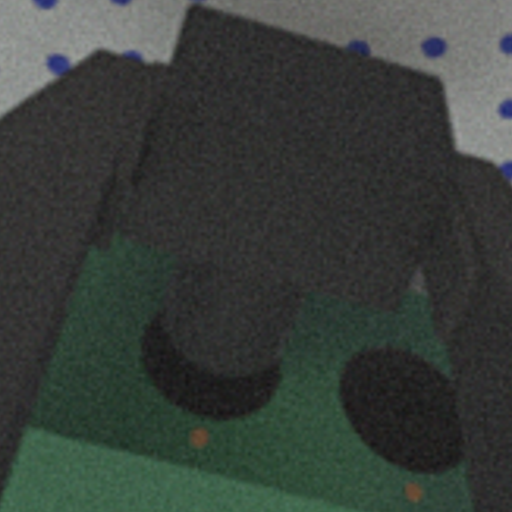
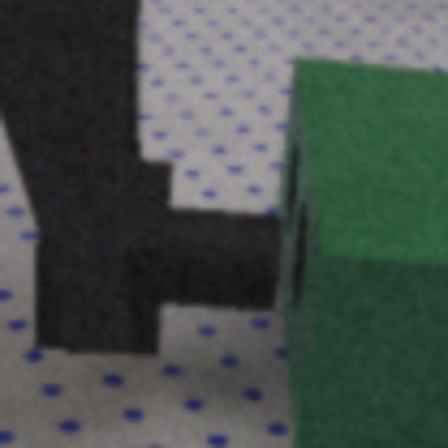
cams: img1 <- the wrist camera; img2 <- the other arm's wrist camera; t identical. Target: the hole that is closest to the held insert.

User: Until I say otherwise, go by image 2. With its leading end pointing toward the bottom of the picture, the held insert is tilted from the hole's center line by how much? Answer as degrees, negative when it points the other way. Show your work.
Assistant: Leading end at (276, 263)
20 mm back along its center line: (162, 255)
If it were straight, that would be at (162, 255)
The difference has a component of 0.5 px toward the top of the picture
At about 5.66 px/mm, that's 0.5 / 5.66 = 0.1 mm
Its rear end leans asin(0.1 / 20) = 0° that way
=> 0
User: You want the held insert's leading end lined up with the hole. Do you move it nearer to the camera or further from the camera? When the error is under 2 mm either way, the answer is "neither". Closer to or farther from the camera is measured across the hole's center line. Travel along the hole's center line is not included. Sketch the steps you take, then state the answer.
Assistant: Image 2: leading end at (276, 263), hole at (299, 255)
Image 1: leading end at (223, 322), hole at (212, 354)
Let g be the gap along the axis, d the offset away from image 2's camera, and s the offset downward in image 2
s ≈ 1.8 mm
In image 2 it looks 4.0 mm out along the axis: 0.99 g + 0.1 d = 4.0
In image 1 it looks -0.1 mm across the axis (right is positive): 0.78 d - 0.62 s = -0.1
Solving: g = 3.9 mm, d = 1.3 mm
=> neither
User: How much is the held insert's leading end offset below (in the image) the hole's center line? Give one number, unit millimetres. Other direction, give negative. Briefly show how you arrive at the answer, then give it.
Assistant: Leading end at (276, 263), hole at (299, 255)
Gap along the axis ≈ 3.8 mm
Pushed straight in, it lands at (298, 265)
Its miss has a component of 9.8 px toward the bottom of the picture
Scale that way ≈ 5.58 px/mm
Offset = 9.8 / 5.58 = 1.8 mm
=> +1.8
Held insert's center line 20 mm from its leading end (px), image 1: (267, 210)
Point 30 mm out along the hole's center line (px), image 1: (276, 182)
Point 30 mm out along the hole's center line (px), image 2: (127, 242)
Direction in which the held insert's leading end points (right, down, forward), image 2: [0.98, 0.08, 0.17]
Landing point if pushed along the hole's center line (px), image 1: (216, 342)
